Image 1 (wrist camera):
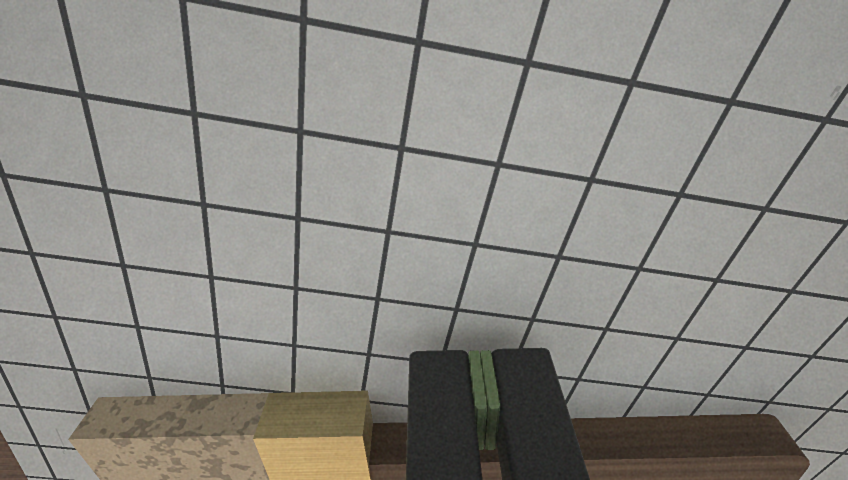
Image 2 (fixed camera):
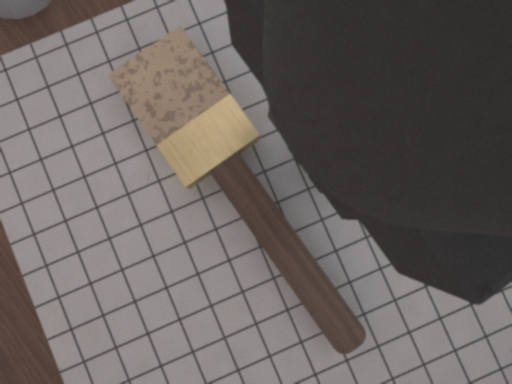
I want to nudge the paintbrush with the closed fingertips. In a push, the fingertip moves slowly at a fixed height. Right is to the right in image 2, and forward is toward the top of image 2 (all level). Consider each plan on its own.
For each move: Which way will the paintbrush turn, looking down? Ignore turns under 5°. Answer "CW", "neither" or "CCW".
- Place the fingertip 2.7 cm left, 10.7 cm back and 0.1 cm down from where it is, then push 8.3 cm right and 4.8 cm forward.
CCW
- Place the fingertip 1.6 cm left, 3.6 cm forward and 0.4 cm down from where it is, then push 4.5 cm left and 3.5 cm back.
CCW
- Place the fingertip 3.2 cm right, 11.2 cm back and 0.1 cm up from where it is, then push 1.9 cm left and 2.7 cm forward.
neither
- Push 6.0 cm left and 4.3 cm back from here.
CW
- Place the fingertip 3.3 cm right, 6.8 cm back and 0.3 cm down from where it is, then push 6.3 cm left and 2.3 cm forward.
CW
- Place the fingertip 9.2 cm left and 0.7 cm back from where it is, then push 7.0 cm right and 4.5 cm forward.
CW
